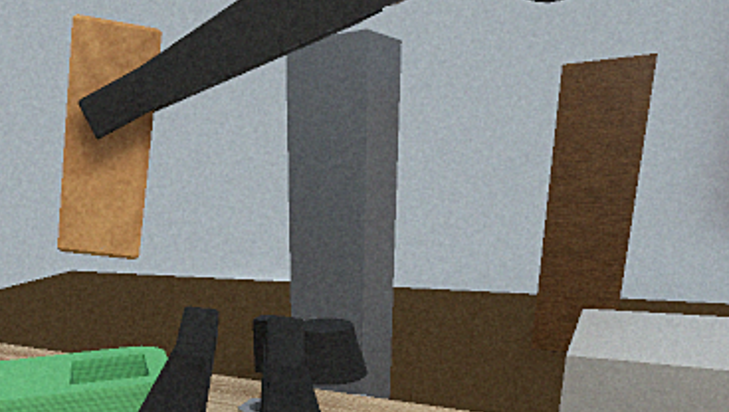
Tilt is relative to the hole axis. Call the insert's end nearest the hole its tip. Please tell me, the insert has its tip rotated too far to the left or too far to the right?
Too far to the left.
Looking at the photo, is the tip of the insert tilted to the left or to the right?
To the left.
